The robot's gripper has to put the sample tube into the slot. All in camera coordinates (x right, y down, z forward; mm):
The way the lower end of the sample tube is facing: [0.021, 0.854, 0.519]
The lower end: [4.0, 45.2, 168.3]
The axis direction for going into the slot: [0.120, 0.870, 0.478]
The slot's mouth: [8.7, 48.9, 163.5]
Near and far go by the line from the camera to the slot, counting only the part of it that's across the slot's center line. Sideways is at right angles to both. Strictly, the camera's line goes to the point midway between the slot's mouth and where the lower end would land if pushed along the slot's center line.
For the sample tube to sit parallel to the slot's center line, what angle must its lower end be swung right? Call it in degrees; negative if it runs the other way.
5

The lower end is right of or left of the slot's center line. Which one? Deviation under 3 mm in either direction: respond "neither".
Left

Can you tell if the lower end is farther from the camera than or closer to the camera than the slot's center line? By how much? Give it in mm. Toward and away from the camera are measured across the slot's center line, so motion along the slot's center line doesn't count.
Farther, 6.2 mm

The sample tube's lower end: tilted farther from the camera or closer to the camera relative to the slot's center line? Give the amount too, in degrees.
Farther, 3 degrees
